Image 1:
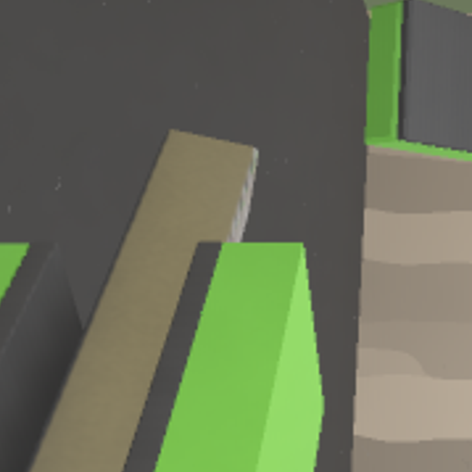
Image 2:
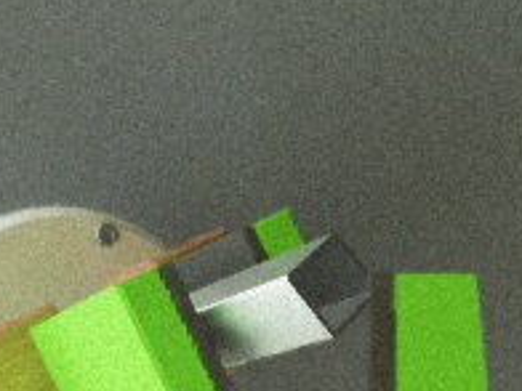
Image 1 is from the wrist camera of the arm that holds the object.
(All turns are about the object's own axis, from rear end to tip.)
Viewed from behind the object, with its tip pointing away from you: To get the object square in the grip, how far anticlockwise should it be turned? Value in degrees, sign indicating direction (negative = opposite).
15

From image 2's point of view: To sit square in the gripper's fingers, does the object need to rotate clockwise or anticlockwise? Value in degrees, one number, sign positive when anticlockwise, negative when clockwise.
-15
